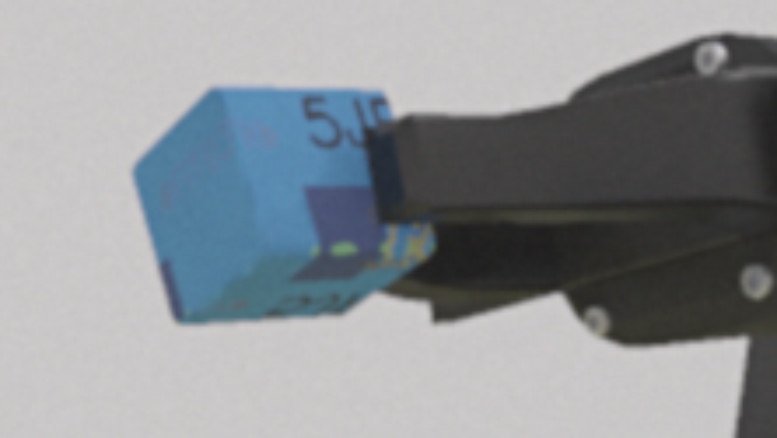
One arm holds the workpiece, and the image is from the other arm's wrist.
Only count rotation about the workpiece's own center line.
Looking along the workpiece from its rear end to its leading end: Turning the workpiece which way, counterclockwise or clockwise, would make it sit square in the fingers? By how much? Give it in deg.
12 degrees counterclockwise
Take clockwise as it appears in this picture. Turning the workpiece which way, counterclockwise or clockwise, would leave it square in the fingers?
Clockwise
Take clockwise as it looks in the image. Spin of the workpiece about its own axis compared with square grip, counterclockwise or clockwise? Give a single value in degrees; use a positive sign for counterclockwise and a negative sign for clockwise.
12
